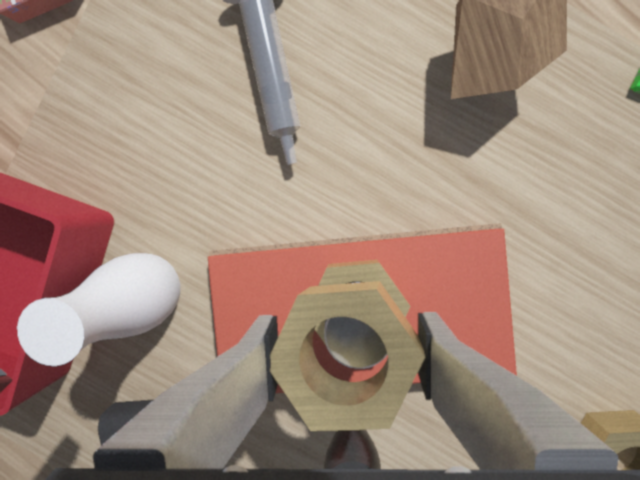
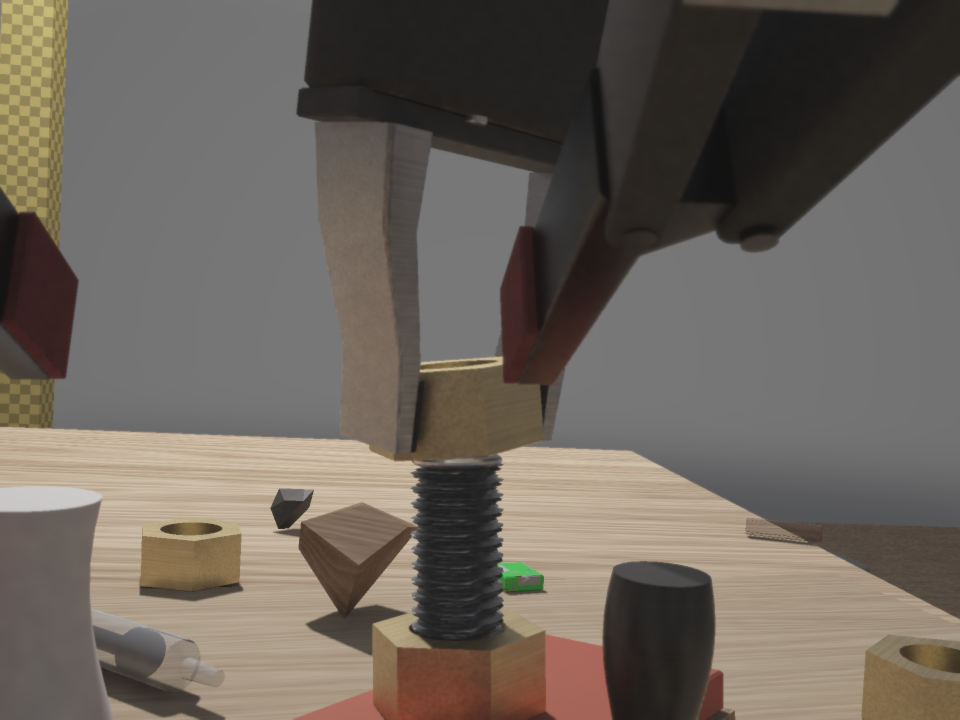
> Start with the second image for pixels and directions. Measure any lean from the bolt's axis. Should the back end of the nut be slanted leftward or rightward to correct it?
It should be slanted rightward.

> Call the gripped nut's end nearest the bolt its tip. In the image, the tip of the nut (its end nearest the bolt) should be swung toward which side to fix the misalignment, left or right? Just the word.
left

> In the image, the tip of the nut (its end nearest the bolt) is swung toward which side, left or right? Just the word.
right

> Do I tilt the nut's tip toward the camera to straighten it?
Yes.

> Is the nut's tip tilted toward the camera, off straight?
No.

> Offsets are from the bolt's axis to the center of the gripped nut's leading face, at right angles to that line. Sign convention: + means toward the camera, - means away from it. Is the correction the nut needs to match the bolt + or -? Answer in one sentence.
The correction is -.

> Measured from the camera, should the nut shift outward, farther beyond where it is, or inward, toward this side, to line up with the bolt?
Outward
